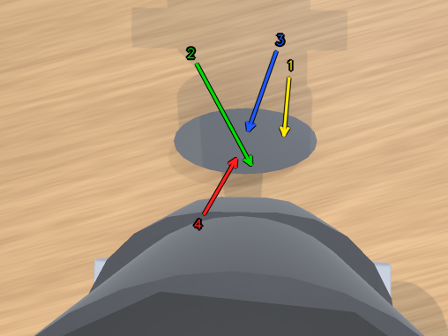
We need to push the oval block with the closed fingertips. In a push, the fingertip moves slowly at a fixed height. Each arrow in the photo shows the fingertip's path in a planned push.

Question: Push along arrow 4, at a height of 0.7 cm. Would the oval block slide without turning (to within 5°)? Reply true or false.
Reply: true
